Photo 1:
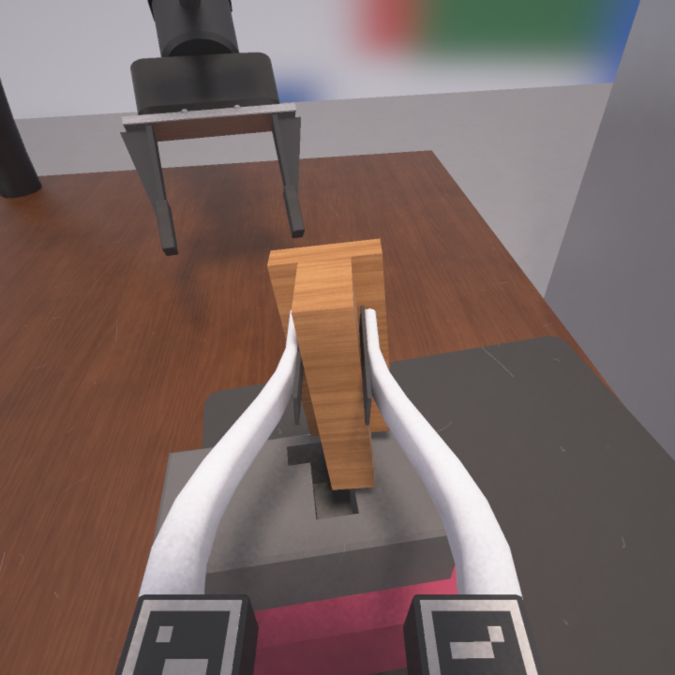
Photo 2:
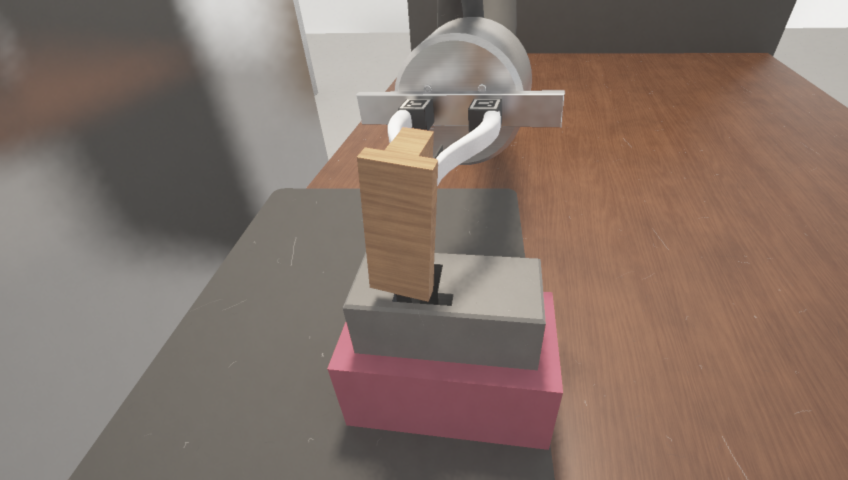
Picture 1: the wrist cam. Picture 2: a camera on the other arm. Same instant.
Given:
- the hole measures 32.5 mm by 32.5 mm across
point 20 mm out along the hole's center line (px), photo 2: (424, 255)
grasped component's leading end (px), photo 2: (408, 273)
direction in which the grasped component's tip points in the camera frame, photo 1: [0.12, 0.76, 0.63]
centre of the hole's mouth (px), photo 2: (426, 282)
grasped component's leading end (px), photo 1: (352, 449)
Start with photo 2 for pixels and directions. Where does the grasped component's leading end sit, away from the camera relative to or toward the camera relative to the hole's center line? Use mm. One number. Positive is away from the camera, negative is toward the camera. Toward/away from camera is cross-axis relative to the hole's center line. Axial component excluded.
-1.6
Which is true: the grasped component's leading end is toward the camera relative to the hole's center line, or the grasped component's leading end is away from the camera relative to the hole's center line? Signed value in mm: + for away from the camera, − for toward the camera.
-1.6
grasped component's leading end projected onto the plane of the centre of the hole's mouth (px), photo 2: (409, 286)
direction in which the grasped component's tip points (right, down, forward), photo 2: [-0.02, 0.76, 0.65]
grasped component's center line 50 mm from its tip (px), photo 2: (407, 197)
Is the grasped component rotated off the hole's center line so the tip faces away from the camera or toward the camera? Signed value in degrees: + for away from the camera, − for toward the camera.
2
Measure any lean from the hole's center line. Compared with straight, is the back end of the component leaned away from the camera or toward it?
Toward the camera
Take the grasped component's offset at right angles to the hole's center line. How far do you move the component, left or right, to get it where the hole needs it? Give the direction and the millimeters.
9.3 mm right
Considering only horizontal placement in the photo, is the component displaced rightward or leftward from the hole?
It's displaced leftward.
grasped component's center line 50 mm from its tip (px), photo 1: (336, 350)
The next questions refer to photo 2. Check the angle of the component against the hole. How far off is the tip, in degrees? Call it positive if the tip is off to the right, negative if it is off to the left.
-4°
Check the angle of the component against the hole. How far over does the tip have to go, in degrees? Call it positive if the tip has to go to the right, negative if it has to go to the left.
+4°
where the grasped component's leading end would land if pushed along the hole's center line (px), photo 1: (352, 464)
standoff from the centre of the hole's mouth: 9.6 mm
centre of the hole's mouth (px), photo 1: (331, 476)
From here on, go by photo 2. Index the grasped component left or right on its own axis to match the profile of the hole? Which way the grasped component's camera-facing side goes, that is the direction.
right
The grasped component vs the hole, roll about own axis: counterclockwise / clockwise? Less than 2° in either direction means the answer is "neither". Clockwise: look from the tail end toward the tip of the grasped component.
clockwise
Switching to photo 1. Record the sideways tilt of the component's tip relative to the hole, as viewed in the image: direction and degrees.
Right, 5°
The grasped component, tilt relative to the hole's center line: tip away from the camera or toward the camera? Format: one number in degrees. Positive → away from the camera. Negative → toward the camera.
-1
